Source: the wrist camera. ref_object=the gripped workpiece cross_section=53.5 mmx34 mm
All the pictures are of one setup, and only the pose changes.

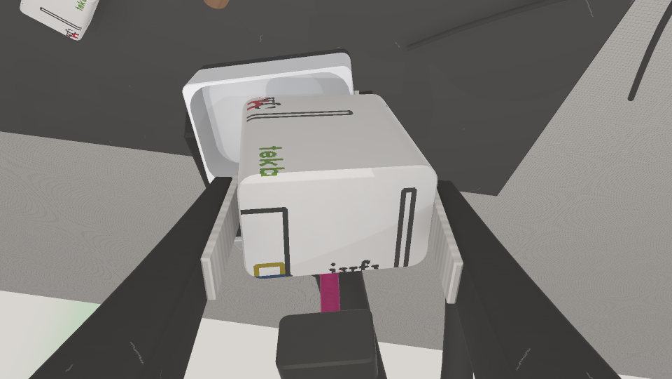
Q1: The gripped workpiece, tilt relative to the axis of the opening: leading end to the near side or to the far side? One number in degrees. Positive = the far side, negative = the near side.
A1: +2
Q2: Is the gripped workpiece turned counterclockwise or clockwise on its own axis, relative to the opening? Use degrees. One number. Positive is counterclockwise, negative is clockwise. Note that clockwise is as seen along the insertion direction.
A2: -8
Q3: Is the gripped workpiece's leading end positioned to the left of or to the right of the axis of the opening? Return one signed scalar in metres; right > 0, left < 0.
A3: +0.0157
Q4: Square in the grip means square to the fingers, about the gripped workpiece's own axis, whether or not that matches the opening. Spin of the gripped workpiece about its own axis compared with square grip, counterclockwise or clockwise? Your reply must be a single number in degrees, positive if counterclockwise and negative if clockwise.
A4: 0
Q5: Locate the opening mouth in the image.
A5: (275, 131)
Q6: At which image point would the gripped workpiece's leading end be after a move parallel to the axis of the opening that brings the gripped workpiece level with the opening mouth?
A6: (315, 133)
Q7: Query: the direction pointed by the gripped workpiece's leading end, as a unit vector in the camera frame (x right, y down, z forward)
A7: [-0.15, -0.49, 0.86]
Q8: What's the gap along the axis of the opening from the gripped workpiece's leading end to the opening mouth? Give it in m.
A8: 0.0043 m

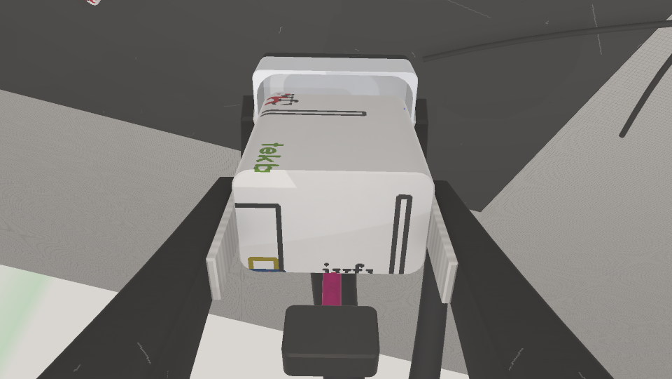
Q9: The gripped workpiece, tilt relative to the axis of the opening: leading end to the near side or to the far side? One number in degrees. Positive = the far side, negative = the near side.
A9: 0
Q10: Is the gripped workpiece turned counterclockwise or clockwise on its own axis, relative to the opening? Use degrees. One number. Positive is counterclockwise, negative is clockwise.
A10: 0
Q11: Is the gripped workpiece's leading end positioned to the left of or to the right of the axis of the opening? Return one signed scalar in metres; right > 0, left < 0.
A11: 0.0000
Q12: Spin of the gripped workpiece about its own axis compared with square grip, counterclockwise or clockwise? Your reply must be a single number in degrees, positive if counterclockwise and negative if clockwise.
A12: 0
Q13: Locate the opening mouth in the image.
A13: (334, 125)
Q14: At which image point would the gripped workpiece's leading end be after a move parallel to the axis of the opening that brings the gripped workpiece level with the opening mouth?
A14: (334, 125)
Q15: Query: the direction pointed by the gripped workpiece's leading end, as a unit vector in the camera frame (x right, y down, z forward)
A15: [0.00, -0.51, 0.86]
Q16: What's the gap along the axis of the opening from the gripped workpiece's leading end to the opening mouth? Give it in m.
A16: 0.0110 m
